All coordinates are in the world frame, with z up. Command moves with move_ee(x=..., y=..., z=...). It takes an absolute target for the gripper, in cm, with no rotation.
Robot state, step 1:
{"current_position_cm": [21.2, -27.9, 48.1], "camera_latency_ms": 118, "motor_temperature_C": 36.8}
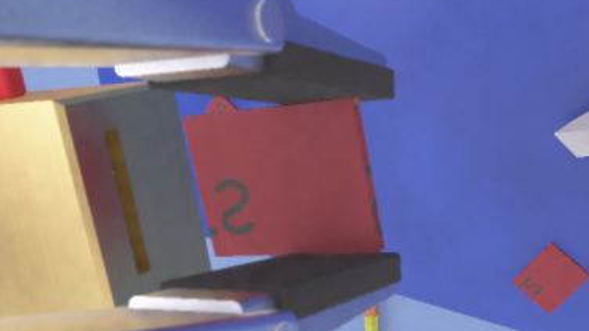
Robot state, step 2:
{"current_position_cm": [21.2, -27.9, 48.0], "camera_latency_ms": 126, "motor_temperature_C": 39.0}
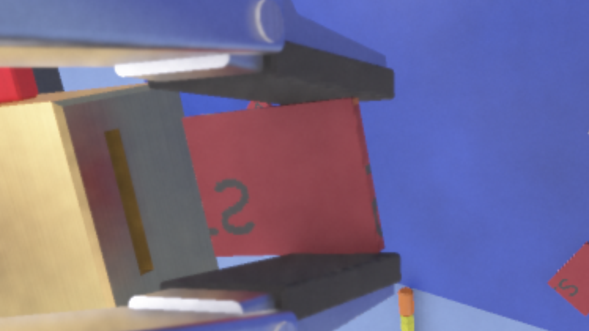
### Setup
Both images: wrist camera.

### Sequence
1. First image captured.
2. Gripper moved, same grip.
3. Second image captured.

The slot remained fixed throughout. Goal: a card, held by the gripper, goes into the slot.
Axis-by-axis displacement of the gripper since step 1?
[0.0, 0.0, -0.1]
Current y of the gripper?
-27.9 cm
